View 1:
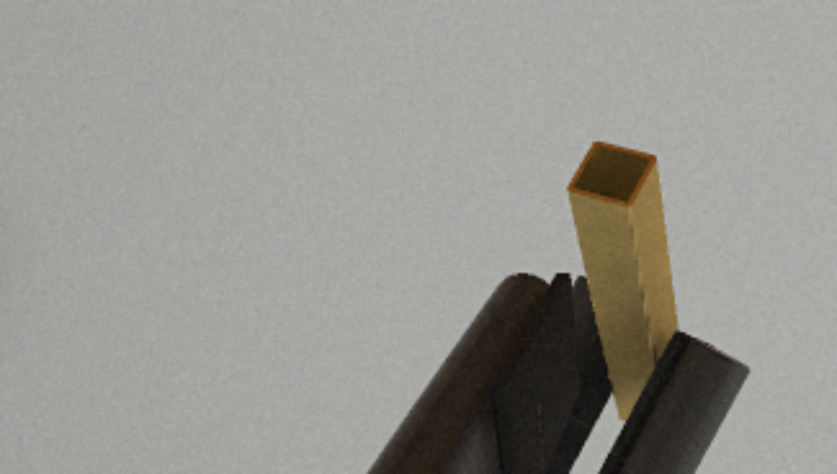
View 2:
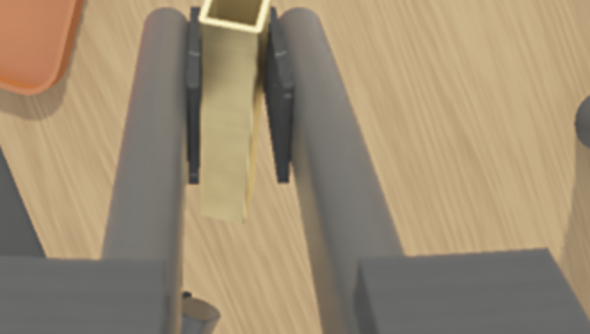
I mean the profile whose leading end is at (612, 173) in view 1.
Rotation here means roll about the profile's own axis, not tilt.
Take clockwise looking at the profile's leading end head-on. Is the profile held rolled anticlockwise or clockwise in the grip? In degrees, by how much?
14 degrees anticlockwise
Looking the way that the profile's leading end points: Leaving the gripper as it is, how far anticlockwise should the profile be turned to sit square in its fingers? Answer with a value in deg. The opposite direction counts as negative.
14
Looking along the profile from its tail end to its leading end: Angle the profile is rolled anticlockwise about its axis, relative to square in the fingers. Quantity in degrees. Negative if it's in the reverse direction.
-14
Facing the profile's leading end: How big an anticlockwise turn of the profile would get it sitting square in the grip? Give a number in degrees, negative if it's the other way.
-14
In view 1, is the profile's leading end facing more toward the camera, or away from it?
toward
